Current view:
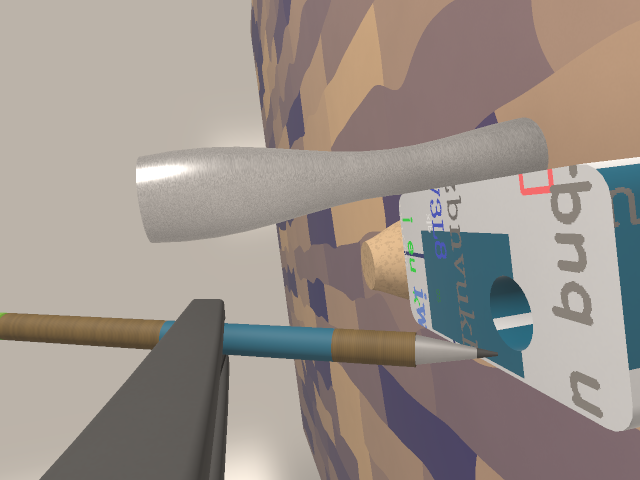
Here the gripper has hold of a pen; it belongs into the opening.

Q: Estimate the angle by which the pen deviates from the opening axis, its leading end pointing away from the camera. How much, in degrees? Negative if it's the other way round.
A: -22

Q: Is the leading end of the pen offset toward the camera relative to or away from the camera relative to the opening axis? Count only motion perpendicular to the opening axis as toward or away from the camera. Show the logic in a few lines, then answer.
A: Leading end at x=497, y=354, opening at x=509, y=312
Gap along the axis ≈ 2.3 mm
Pushed straight in, it lands at x=507, y=352
Its miss has a component of 13.0 px away from the camera
Scale that way ≈ 2.41 px/mm
Offset = 13.0 / 2.41 = 5.4 mm
=> away

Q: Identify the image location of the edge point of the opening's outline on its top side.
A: x=499, y=276

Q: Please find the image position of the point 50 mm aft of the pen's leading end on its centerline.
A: x=276, y=341

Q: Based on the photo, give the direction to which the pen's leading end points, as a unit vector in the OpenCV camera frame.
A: [0.97, -0.01, -0.26]

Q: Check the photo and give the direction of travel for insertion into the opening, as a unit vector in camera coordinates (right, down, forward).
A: [0.98, -0.13, 0.17]

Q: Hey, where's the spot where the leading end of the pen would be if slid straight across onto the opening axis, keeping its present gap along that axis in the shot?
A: x=499, y=314
